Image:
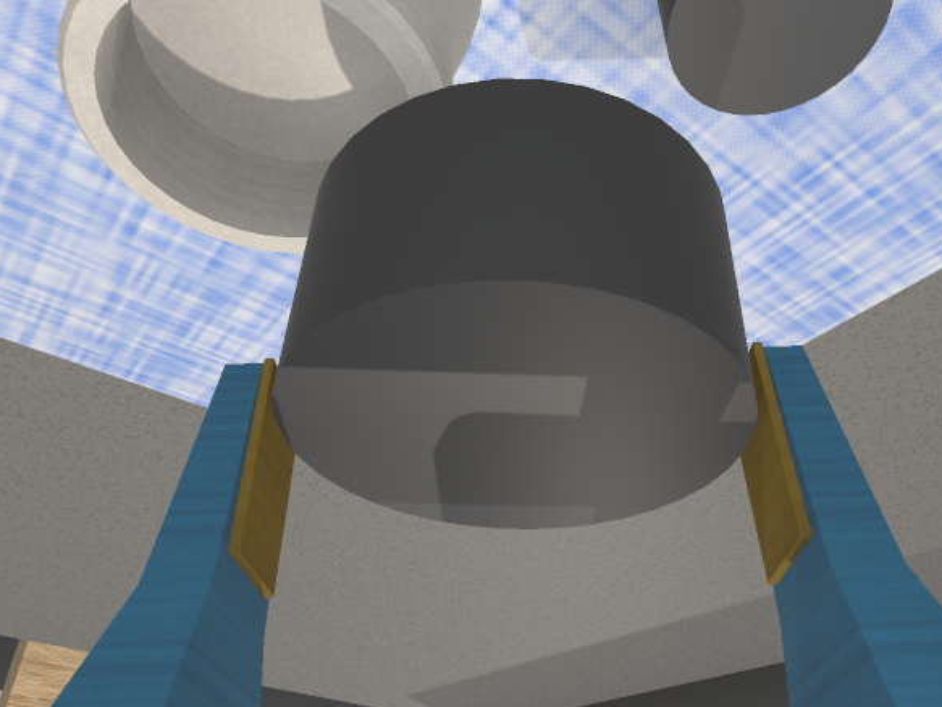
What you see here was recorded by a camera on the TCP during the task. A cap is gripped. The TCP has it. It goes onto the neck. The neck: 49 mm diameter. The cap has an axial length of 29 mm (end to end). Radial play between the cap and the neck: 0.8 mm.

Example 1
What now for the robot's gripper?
Move the cap 35 mm left and 7 mm to the near side. Then guide it straight on.
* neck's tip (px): x=261, y=126
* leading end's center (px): x=518, y=252
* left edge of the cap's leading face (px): x=314, y=219
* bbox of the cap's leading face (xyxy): [315, 78, 724, 366]
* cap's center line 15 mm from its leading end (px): x=515, y=340
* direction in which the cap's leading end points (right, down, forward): [0.04, -0.84, 0.55]
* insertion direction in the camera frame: [0.00, -0.83, 0.56]
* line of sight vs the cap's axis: 47 degrees
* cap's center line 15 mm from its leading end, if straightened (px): x=519, y=339
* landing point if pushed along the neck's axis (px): x=517, y=203
